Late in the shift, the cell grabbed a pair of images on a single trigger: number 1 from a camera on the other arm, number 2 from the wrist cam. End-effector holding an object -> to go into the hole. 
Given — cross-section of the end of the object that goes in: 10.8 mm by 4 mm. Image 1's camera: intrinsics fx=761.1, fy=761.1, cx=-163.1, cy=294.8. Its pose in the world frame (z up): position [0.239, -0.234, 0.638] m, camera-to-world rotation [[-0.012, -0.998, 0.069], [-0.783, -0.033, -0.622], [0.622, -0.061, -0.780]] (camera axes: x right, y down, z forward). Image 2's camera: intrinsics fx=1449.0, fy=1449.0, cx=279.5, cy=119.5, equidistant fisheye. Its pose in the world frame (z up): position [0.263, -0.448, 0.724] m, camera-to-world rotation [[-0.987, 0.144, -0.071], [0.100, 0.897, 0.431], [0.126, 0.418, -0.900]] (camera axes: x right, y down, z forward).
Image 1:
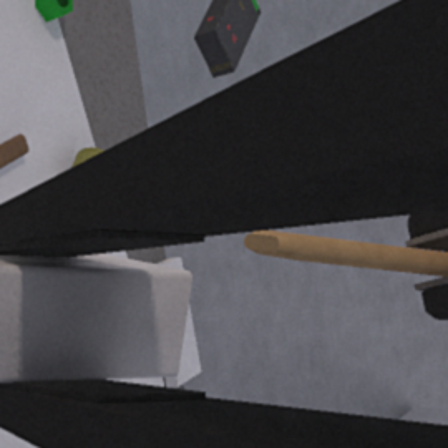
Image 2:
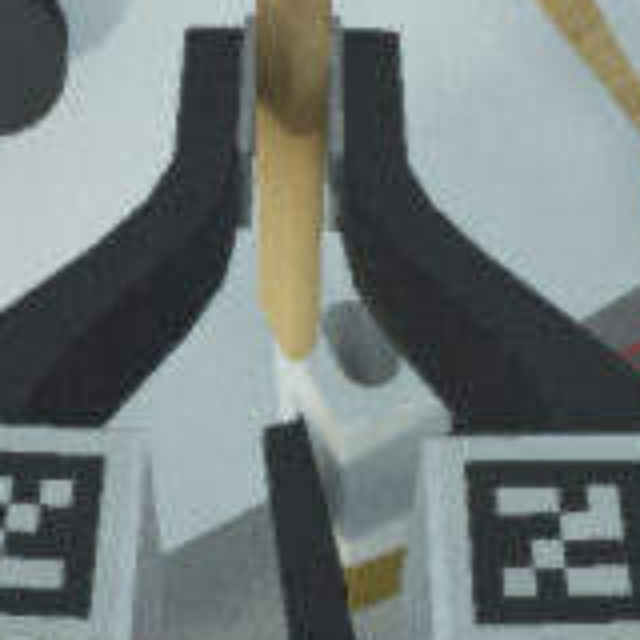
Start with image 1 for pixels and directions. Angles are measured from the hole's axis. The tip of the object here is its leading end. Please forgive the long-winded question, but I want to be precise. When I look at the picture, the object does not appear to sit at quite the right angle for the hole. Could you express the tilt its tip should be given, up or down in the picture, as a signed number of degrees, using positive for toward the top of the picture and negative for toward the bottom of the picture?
-3°

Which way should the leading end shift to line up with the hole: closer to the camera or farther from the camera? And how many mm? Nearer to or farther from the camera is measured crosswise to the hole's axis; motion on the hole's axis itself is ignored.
farther, 9 mm

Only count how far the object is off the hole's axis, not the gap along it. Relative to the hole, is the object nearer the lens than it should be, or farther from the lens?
Nearer

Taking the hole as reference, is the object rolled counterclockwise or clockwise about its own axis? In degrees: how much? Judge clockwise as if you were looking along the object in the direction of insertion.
0°

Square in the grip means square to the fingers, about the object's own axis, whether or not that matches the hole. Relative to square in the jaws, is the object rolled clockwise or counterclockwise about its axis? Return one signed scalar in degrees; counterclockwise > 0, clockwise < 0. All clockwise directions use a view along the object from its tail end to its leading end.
24

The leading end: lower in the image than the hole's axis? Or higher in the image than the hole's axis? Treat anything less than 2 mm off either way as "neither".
higher

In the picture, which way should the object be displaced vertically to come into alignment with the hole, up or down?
Down
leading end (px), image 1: [261, 242]
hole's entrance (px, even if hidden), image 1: [133, 310]
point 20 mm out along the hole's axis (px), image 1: [232, 311]
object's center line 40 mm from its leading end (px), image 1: [442, 263]
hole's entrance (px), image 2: [359, 342]
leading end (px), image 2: [287, 340]
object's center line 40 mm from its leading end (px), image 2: [291, 80]
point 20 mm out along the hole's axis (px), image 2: [357, 240]
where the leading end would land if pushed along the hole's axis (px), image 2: [293, 418]
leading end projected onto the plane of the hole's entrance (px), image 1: [177, 238]

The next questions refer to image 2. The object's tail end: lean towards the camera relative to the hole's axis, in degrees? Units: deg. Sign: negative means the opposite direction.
0
